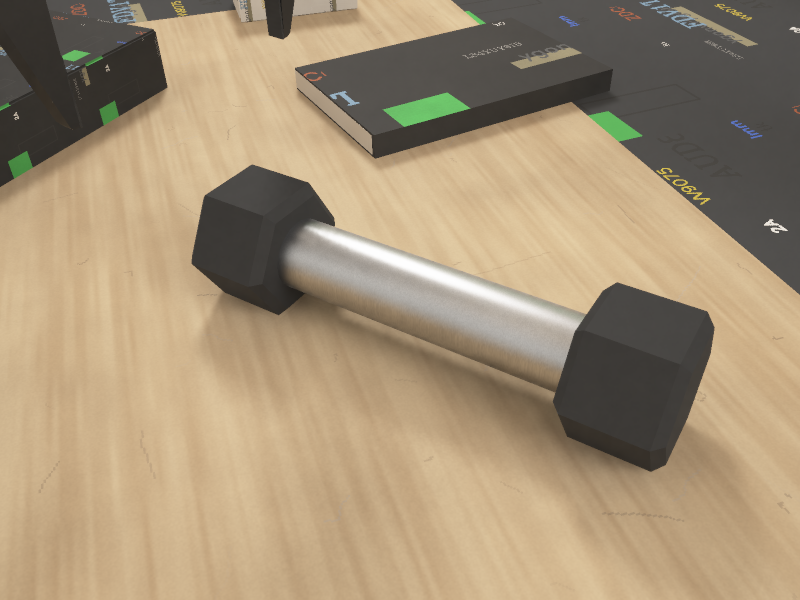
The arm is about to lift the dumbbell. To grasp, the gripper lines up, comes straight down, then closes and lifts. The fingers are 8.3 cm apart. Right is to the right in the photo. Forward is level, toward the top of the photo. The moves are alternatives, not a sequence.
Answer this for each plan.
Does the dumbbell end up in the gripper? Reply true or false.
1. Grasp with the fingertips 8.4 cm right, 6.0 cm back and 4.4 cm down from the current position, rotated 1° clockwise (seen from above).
false
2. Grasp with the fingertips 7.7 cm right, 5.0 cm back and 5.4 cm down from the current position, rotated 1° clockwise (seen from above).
true
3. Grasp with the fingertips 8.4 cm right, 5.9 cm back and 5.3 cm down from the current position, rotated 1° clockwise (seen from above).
true
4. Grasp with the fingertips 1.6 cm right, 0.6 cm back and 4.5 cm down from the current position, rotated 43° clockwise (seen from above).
false
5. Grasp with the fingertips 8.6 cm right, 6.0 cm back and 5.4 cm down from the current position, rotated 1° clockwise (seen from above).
true
